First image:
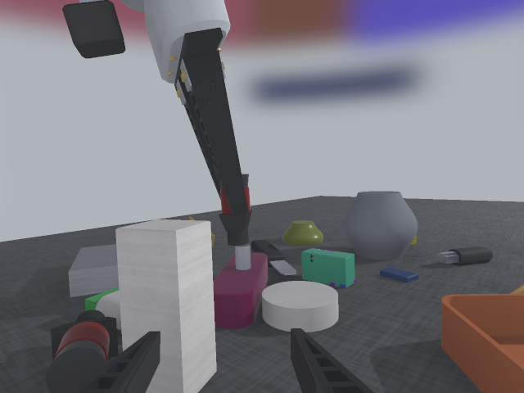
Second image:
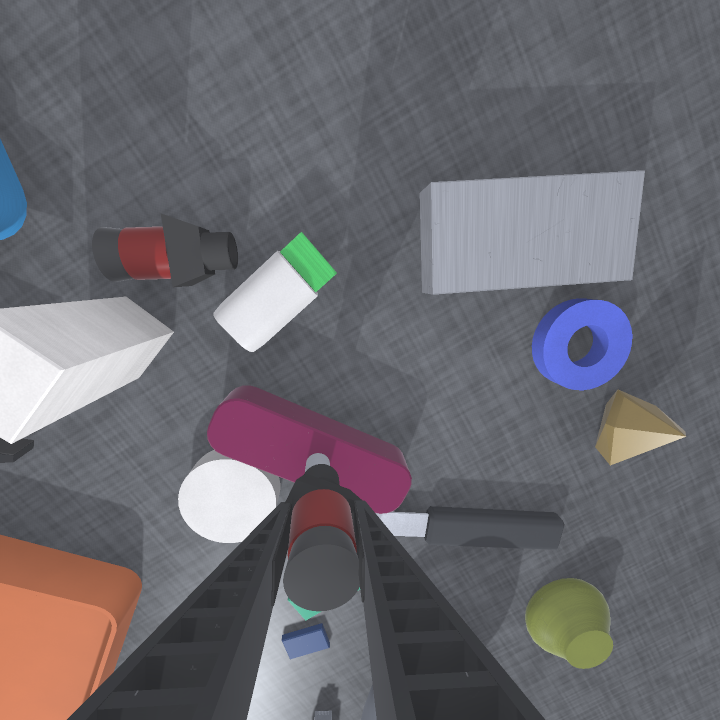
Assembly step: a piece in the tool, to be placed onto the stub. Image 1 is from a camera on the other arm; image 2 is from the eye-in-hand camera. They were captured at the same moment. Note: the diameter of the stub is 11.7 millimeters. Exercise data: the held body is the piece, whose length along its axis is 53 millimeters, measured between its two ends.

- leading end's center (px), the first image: x=238, y=243
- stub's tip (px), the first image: x=242, y=244
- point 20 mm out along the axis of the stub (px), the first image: x=241, y=219
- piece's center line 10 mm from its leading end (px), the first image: x=237, y=230
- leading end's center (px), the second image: x=320, y=480
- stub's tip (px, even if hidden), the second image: x=316, y=484
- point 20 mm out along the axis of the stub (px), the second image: x=313, y=514
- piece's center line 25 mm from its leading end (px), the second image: x=321, y=516
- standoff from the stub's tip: 1 mm
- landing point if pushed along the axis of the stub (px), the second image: x=320, y=479
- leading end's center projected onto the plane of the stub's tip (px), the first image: x=238, y=244
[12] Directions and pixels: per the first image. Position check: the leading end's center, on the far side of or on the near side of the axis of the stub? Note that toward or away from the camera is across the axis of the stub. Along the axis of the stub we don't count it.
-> far side
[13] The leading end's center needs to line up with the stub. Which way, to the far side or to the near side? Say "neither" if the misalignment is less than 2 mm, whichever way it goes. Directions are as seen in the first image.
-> neither
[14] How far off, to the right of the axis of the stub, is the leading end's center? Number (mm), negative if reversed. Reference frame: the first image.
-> -3
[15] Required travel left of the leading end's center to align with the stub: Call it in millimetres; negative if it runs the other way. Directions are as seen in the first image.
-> -3
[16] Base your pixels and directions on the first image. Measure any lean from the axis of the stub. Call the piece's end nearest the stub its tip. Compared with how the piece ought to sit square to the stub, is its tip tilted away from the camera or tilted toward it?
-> Toward it
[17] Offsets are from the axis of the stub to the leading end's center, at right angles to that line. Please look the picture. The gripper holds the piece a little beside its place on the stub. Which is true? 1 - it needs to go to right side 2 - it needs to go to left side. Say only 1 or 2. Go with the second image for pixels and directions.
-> 2
